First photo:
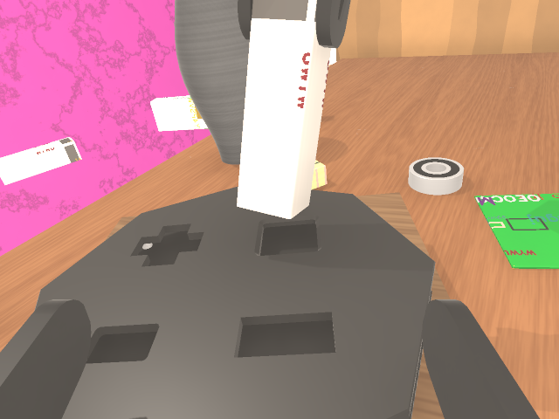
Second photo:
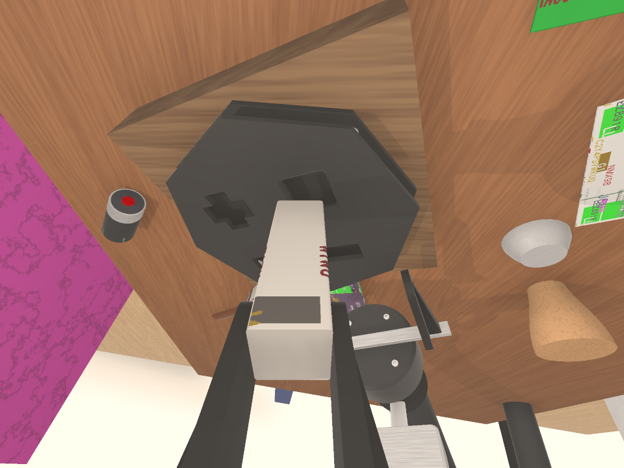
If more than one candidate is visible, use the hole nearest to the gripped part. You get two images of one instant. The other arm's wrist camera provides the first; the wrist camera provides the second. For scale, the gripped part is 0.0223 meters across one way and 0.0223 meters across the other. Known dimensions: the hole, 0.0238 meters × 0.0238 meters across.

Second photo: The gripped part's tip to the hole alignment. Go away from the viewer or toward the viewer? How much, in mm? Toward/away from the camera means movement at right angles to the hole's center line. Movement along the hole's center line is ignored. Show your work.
The second photo: tip at (300, 220), hole at (309, 194)
The first photo: tip at (274, 205), hole at (288, 233)
Let g be the gap along the axis, d the offset away from the second photo's camera, and s the offset to the right in the second photo
s ≈ -1.9 mm
In the second photo it looks 13.7 mm out along the axis: 0.67 g + 0.74 d + 0.01 s = 13.7
In the first photo it looks 11.8 mm out along the axis: 0.82 g - 0.46 d - 0.34 s = 11.8
Solving: g = 15.9 mm, d = 4.1 mm
Final answer: Toward, 4.1 mm
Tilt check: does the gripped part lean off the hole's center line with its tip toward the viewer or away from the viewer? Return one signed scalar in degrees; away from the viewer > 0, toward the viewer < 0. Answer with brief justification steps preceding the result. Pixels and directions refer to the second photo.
If it were straight, the gripped part would be seen about 47° from end-on
It's seen about 29° from end-on
Its tail end leans 47 - 29 = 18° toward the viewer, so its tip points away from the viewer
Final answer: 18
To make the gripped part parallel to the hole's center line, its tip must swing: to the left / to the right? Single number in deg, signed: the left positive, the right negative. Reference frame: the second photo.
-4
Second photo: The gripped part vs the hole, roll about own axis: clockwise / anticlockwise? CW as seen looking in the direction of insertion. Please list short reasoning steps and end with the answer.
Across its tip, its midline runs from (278, 220) to (322, 220)
Matched to the hole, that would run from (280, 227) to (321, 214)
So it's rolled about 20° clockwise
Final answer: Clockwise
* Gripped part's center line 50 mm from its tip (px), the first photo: (289, 71)
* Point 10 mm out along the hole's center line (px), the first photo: (285, 213)
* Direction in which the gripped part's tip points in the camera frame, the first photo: [-0.11, 0.94, 0.31]
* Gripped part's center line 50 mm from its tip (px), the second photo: (295, 290)
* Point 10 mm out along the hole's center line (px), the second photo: (307, 207)
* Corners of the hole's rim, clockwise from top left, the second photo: (280, 182), (323, 171), (337, 206), (298, 214)
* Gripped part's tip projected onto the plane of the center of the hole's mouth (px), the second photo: (305, 199)
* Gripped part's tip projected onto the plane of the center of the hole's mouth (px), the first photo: (279, 238)
